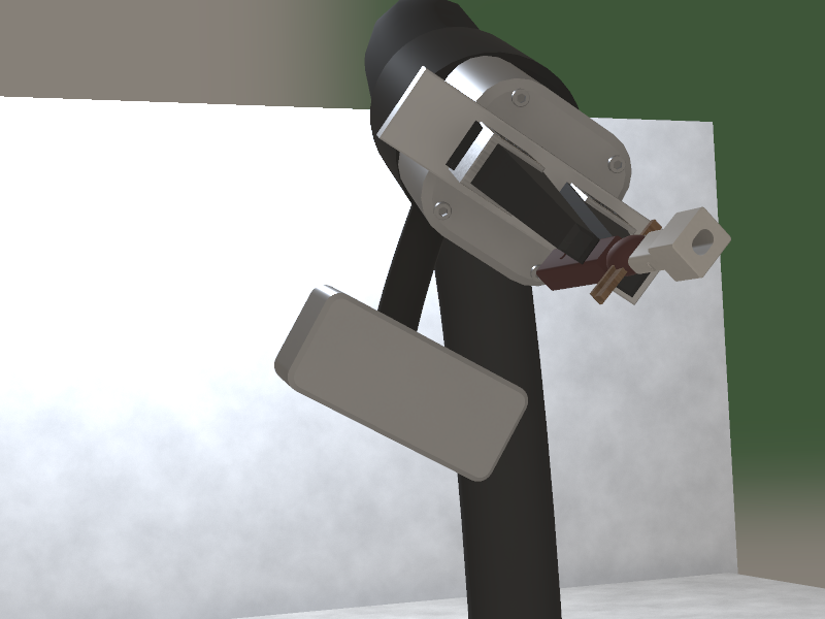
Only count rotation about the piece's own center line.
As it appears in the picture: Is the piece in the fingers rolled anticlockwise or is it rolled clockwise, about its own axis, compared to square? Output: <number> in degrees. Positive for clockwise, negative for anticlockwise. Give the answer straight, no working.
13.2
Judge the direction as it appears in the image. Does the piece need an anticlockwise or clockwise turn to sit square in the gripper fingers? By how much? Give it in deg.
anticlockwise, 13.2°
